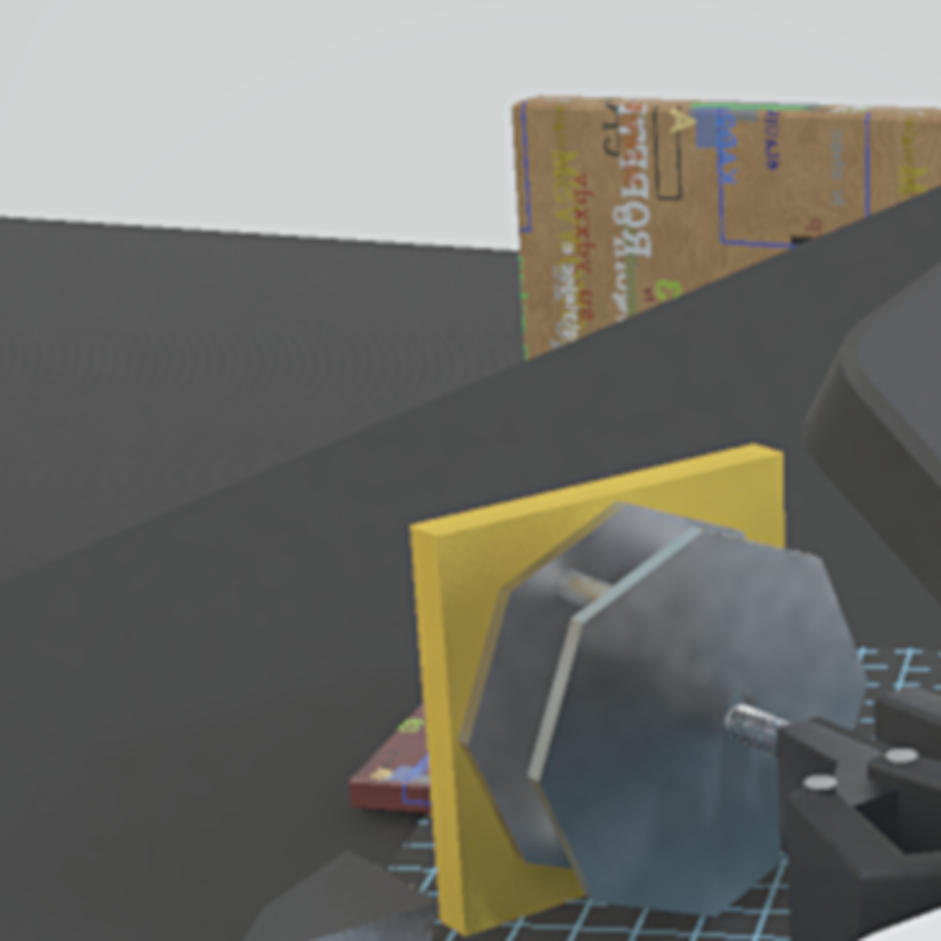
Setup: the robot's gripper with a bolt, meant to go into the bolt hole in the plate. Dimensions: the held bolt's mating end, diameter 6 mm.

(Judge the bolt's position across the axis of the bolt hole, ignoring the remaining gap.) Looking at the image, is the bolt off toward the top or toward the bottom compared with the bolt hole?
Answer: It's off toward the bottom of the image.
